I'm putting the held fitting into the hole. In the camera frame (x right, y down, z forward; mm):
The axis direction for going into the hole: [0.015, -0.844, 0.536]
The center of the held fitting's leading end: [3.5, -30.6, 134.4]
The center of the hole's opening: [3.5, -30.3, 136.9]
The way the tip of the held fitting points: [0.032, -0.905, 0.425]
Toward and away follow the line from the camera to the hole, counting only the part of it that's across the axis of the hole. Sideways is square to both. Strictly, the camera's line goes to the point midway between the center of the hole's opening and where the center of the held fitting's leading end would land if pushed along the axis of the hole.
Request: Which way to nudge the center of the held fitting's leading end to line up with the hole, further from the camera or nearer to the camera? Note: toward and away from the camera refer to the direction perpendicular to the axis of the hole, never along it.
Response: Further
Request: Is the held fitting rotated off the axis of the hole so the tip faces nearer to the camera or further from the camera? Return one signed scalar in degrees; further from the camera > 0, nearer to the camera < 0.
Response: -7.2
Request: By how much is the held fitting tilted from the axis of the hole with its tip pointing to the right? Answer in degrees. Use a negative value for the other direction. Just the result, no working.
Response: 1.1
